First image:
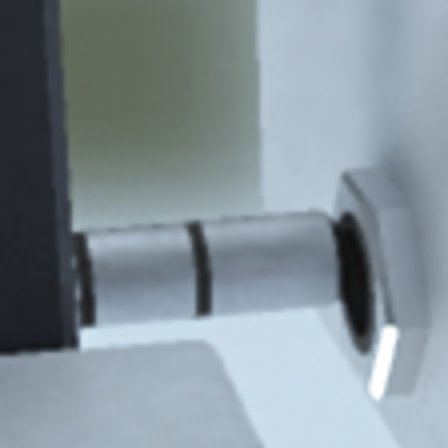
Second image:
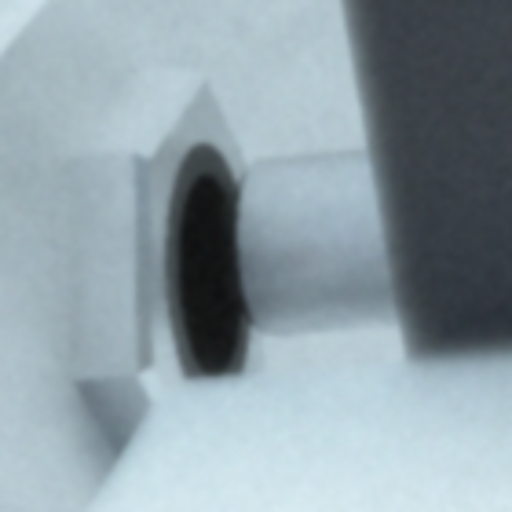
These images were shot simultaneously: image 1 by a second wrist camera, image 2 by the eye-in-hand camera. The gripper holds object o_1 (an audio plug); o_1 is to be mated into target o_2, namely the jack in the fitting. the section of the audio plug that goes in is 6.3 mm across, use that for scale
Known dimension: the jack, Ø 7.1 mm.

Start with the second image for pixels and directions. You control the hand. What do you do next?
Move the audio plug 0.8 mm toward the bottom of the picture and 3.0 mm toward the viewer. Then slide it straight in.

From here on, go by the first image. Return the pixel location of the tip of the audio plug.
[340, 256]

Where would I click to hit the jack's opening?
[355, 282]

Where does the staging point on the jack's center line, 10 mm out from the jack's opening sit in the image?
[199, 296]

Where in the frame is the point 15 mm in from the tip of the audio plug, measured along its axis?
[111, 277]

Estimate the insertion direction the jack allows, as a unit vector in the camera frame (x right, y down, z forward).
[1.00, -0.09, -0.03]

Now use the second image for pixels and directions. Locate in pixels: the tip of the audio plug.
[240, 249]

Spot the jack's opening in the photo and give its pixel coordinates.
[209, 275]

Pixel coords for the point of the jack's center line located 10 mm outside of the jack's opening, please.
[495, 250]

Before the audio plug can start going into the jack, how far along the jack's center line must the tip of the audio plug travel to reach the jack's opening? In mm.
0.2 mm

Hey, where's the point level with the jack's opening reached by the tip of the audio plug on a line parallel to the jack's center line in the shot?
[235, 249]

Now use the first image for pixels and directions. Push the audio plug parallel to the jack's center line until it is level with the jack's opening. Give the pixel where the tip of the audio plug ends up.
[342, 256]

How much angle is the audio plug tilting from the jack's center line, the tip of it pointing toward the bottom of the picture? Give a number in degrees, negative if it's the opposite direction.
0.0
